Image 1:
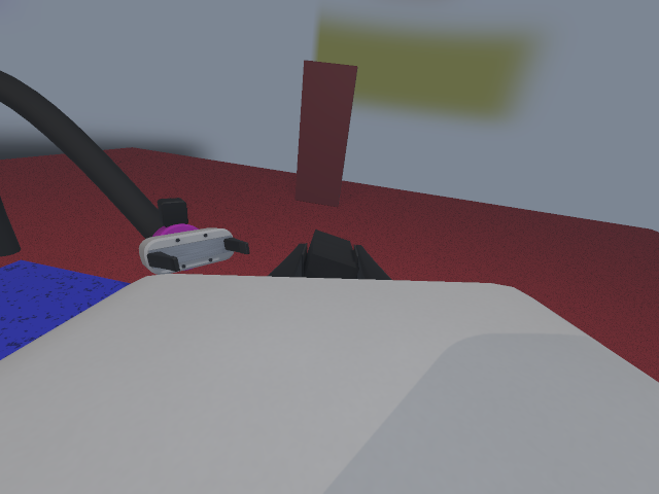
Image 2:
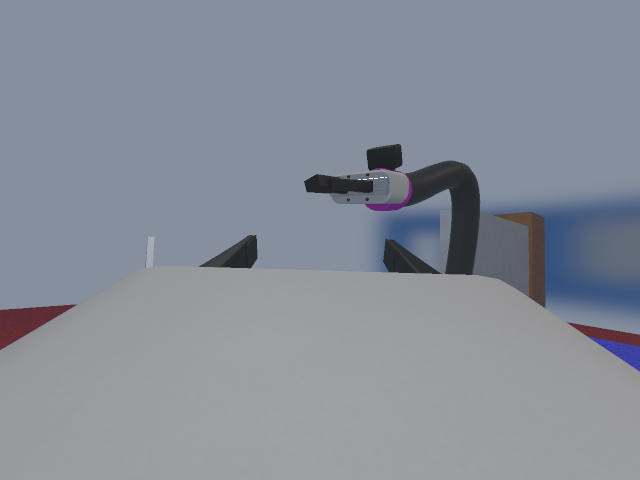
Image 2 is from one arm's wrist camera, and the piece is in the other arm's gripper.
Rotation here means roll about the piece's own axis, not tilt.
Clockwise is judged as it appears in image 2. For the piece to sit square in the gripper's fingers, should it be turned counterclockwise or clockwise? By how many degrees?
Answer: Clockwise, 18 deg
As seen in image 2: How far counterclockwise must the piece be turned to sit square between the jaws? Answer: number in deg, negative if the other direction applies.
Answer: -18
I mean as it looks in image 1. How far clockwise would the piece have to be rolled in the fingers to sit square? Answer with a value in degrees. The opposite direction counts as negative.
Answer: -18
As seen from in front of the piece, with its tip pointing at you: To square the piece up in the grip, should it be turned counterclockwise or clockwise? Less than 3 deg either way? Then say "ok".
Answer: Clockwise
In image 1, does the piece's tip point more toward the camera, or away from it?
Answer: Away
